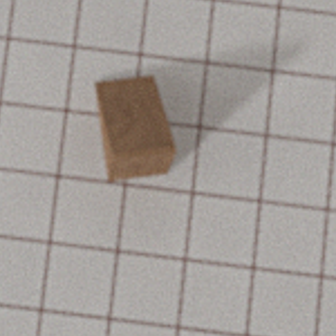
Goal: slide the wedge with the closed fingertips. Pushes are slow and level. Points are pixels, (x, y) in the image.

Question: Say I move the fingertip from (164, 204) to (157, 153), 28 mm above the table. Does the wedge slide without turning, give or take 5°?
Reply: No
